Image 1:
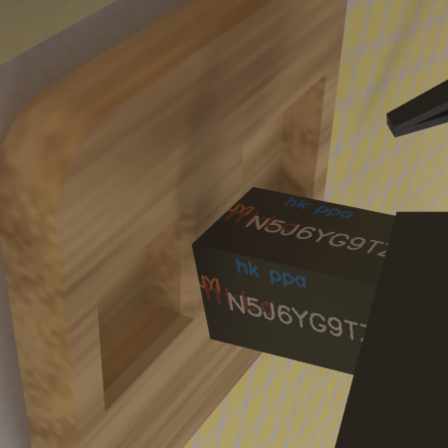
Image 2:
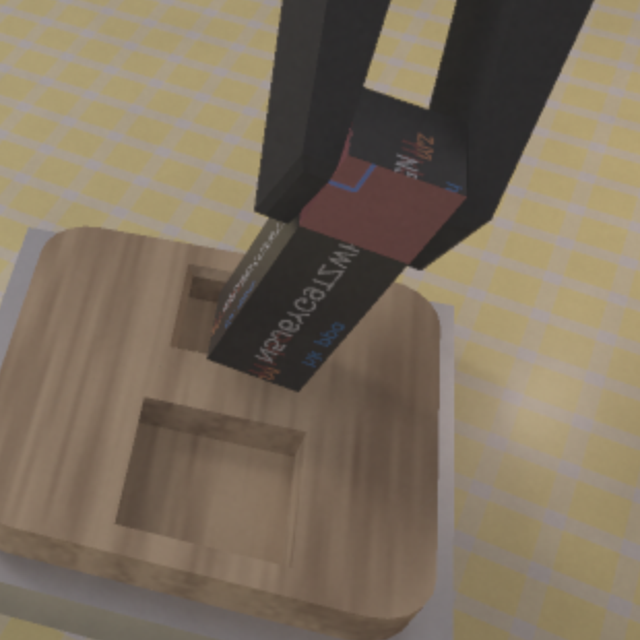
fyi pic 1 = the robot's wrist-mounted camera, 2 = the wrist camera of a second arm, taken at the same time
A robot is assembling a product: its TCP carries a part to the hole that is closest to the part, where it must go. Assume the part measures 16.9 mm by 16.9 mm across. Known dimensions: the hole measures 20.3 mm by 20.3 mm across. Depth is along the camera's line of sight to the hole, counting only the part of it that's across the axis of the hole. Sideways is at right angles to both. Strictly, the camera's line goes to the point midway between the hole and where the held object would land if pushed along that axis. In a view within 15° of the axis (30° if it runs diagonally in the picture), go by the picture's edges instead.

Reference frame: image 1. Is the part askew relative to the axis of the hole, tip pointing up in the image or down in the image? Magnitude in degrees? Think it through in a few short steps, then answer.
Tip at [230, 262]
20 mm back along its center line: [351, 289]
If it were straight, that would be at [350, 310]
The difference has a component of 19.2 px up in the image
At about 6.82 px/mm, that's 19.2 / 6.82 = 2.8 mm
Its rear end leans asin(2.8 / 20) = 8° that way, so its tip points down in the image
Answer: down, 8 deg
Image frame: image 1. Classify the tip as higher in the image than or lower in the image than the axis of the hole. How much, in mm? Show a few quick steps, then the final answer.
Tip at [230, 262], hole at [150, 306]
Gap along the axis ≈ 6.0 mm
Pushed straight in, it lands at [196, 247]
Its miss has a component of 71.3 px up in the image
Scale that way ≈ 6.76 px/mm
Offset = 71.3 / 6.76 = 10.5 mm
Answer: higher, 10.5 mm
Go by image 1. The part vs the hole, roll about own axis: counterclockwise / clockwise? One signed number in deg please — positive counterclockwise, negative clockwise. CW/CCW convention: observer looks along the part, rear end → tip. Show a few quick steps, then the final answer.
Across its tip, its midline runs from [222, 214] to [238, 307]
Matched to the hole, that would run from [222, 214] to [238, 306]
So it's rolled about 0°
Answer: 0
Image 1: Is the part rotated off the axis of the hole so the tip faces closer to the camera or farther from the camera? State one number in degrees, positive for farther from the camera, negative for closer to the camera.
+8
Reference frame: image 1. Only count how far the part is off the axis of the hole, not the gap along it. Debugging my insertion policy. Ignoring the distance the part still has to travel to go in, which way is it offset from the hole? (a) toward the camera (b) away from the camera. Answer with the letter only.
b
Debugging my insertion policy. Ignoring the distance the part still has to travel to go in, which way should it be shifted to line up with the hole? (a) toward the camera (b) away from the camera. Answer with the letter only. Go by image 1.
a
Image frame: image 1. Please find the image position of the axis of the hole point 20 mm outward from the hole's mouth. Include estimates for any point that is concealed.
[273, 358]
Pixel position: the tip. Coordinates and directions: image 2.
[257, 342]
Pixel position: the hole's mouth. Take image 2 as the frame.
[240, 315]
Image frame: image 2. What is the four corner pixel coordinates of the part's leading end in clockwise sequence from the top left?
[219, 293], [306, 325], [297, 393], [205, 359]
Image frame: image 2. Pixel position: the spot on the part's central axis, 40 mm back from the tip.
[385, 170]
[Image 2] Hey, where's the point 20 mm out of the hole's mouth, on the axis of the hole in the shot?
[269, 235]
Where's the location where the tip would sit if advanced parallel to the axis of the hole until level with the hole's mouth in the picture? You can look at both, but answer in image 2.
[248, 364]
